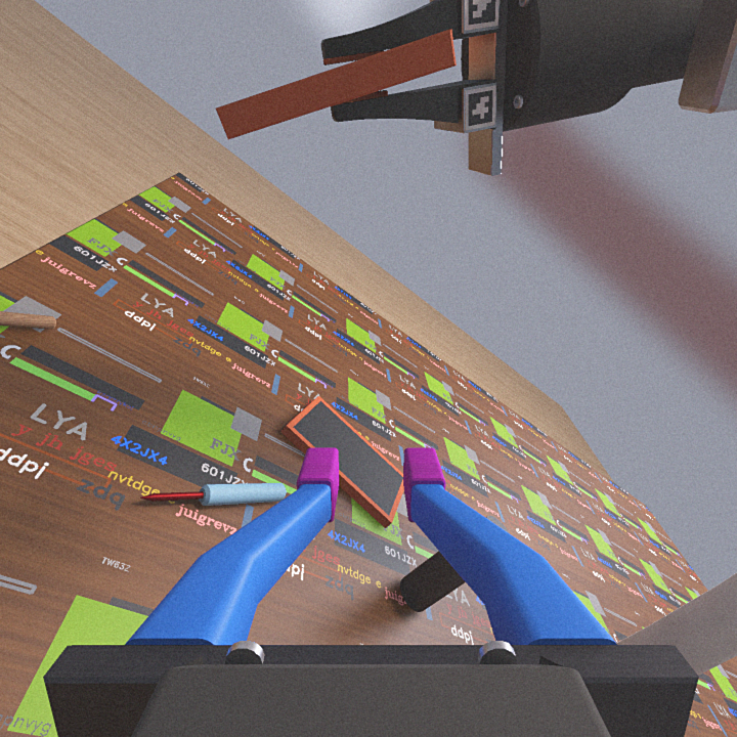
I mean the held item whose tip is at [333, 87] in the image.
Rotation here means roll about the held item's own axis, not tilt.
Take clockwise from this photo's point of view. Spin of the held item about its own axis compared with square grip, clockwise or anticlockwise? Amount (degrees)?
8 degrees anticlockwise

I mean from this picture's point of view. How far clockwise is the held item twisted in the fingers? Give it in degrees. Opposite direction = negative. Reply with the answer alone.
-8
